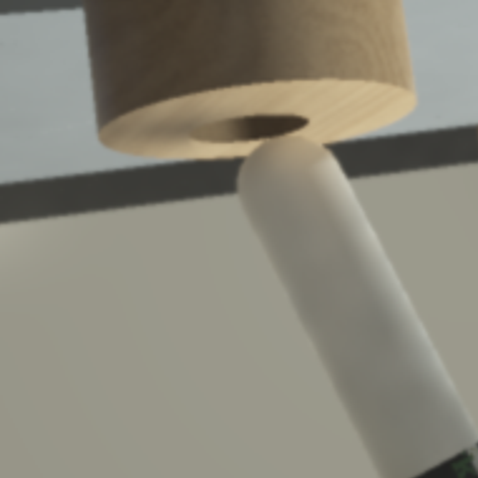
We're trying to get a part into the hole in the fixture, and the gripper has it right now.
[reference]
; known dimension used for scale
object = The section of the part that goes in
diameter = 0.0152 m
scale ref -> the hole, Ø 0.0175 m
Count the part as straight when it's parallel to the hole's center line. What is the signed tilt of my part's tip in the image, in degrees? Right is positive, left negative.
-19.1°
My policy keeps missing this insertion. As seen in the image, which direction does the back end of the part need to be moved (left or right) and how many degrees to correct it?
Left, 19.1 degrees
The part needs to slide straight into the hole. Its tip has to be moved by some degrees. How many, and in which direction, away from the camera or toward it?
2.6 degrees, toward the camera.
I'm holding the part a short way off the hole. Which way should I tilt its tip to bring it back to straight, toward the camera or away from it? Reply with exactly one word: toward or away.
toward
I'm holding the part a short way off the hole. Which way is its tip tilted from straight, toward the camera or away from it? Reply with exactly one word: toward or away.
away
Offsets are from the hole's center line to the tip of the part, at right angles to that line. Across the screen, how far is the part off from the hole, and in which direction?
2.2 mm to the right
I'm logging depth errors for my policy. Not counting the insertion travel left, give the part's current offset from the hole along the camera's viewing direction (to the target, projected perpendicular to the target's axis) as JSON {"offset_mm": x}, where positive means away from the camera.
{"offset_mm": -3.0}
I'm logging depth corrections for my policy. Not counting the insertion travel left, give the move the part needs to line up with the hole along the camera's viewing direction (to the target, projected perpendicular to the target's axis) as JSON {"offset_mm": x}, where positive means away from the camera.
{"offset_mm": 3.0}
